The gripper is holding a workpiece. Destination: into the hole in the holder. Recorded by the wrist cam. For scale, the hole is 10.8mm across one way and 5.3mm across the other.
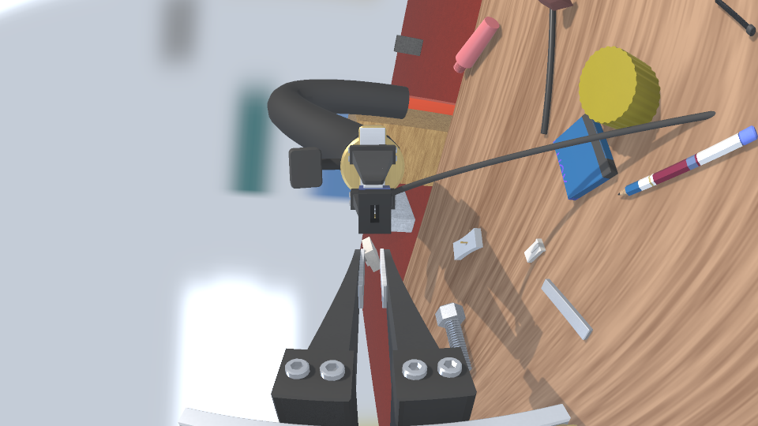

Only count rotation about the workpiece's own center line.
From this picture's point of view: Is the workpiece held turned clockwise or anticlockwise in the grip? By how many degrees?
26° anticlockwise

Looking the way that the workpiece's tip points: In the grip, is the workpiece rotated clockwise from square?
No
